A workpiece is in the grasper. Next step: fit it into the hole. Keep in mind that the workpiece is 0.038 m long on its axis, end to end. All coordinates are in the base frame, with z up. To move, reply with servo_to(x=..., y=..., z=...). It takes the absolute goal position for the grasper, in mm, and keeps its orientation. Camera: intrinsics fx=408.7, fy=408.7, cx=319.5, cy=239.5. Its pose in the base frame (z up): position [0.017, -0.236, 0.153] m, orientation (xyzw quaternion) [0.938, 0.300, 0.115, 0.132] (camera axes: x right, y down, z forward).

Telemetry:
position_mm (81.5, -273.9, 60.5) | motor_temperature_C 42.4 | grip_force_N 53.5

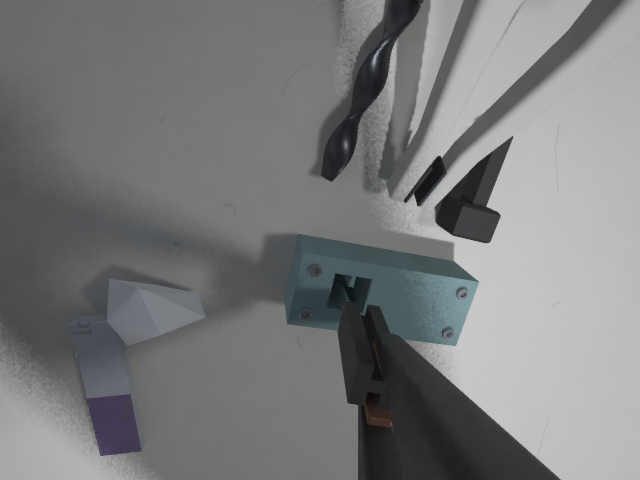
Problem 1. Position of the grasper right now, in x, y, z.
(81.5, -273.9, 60.5)
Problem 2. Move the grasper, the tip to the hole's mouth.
servo_to(x=78.1, y=-271.0, z=49.6)
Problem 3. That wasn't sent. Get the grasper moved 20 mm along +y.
servo_to(x=81.5, y=-253.9, z=60.5)
